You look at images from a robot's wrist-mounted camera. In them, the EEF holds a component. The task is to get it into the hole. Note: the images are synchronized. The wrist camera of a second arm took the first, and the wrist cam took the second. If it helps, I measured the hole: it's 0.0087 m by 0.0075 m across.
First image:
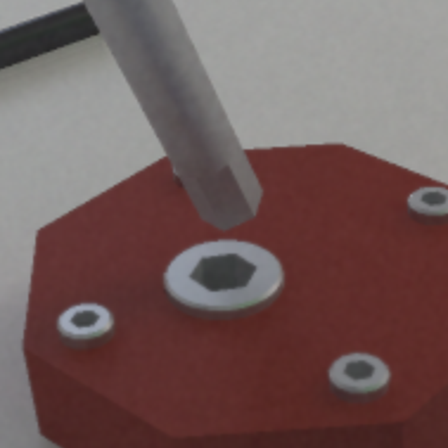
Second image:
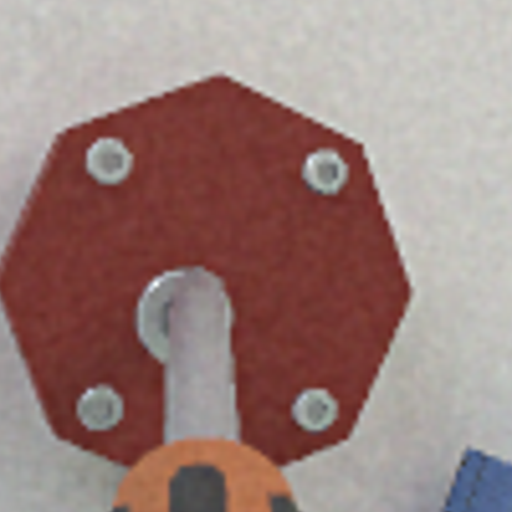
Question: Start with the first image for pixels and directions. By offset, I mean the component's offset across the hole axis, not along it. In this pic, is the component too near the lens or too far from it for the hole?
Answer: Too far
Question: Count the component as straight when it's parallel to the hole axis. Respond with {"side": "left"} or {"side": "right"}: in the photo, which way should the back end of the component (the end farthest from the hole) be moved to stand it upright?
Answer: {"side": "right"}
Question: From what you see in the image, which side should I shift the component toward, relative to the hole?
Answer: The left
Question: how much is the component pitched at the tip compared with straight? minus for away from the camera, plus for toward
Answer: -13°
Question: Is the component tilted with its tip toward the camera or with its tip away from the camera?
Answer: It's tilted 13° with its tip away from the camera.
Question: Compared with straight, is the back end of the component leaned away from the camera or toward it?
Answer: Toward the camera
